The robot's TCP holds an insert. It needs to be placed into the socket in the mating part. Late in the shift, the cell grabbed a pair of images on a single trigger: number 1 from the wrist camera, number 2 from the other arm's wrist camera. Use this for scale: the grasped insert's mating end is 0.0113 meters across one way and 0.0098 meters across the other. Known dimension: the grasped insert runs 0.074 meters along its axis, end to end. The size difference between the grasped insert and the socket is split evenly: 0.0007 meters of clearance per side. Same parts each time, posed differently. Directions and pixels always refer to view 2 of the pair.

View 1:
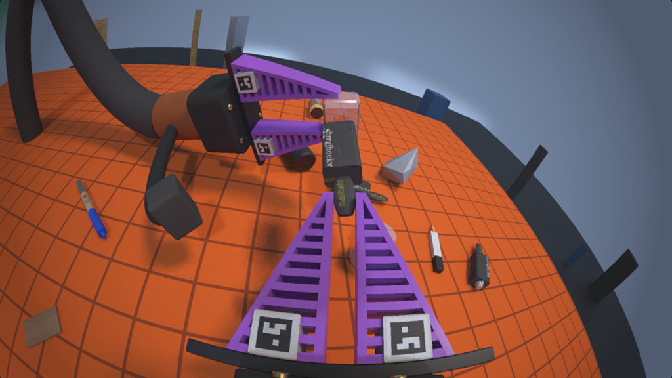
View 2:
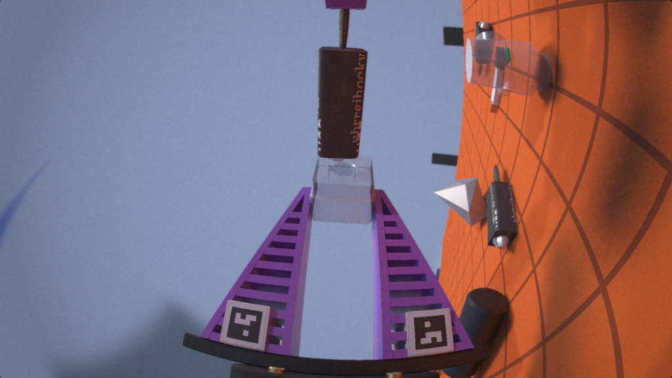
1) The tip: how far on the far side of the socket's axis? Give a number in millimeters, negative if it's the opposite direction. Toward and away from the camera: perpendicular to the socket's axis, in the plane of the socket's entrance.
-1.9
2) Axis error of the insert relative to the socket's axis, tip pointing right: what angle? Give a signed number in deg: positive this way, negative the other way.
-1.5
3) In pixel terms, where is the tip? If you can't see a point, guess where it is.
(337, 158)

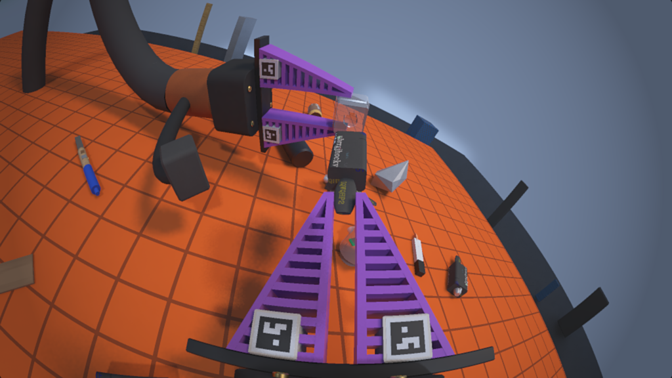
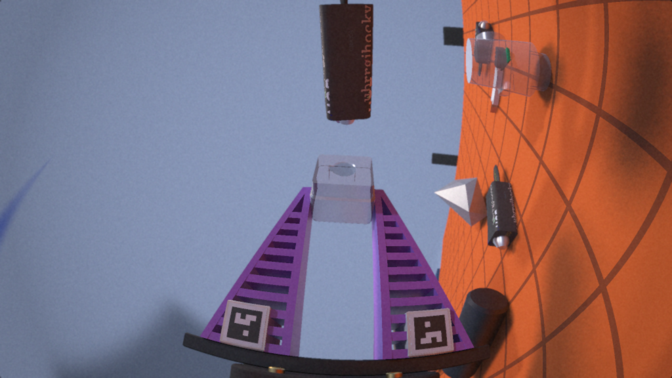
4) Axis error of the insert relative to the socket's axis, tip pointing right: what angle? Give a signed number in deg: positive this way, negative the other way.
+2.5
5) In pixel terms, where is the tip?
(346, 121)

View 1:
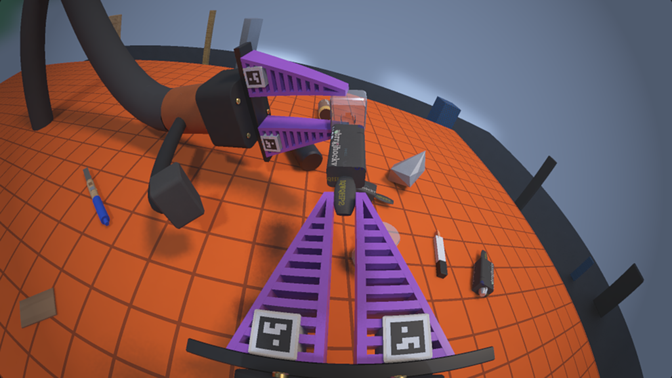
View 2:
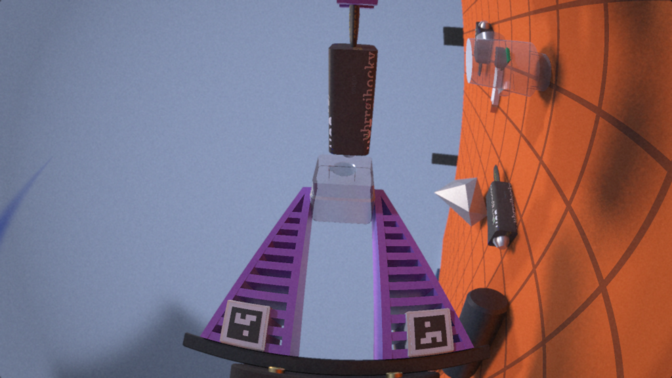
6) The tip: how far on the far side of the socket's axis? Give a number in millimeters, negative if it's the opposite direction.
+0.3
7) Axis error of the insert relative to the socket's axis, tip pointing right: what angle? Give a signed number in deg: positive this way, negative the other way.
0.0
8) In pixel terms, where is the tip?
(348, 154)
